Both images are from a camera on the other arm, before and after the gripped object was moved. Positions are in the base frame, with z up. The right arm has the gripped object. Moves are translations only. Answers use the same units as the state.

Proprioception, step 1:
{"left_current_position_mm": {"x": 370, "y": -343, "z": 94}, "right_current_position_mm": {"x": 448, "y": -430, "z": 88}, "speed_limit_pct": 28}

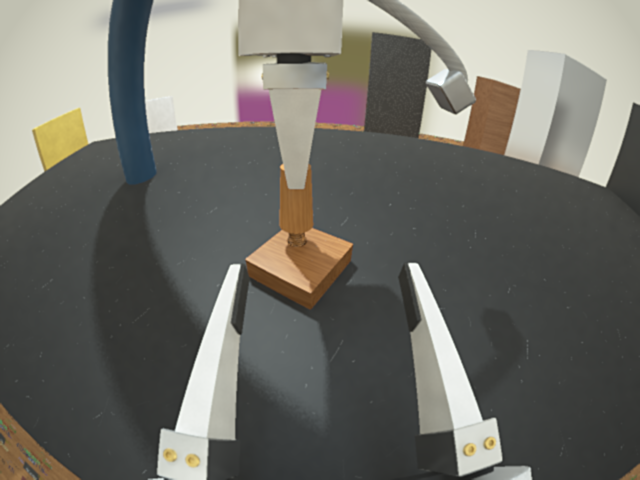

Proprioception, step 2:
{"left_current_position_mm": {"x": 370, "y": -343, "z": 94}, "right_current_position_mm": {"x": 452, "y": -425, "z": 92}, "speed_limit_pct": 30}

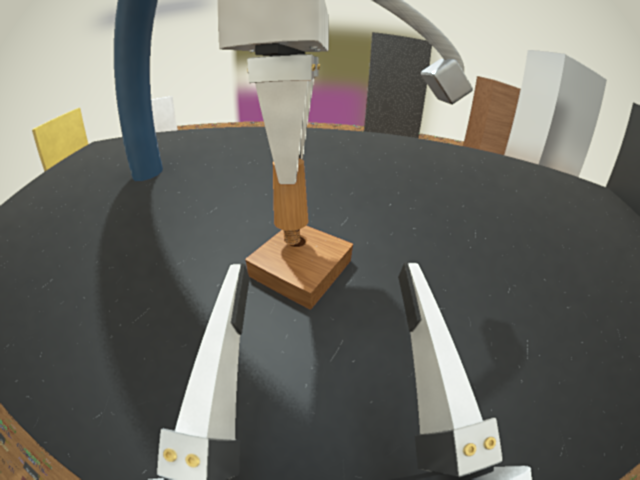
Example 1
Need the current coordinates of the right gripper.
{"x": 452, "y": -425, "z": 92}
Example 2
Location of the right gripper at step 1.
{"x": 448, "y": -430, "z": 88}
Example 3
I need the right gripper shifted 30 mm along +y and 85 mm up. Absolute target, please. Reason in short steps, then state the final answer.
Now at {"x": 452, "y": -425, "z": 92}
Move by {"x": 0, "y": 30, "z": 85}
x: 452 + 0 = 452
y: -425 + 30 = -395
z: 92 + 85 = 177
Answer: {"x": 452, "y": -395, "z": 177}
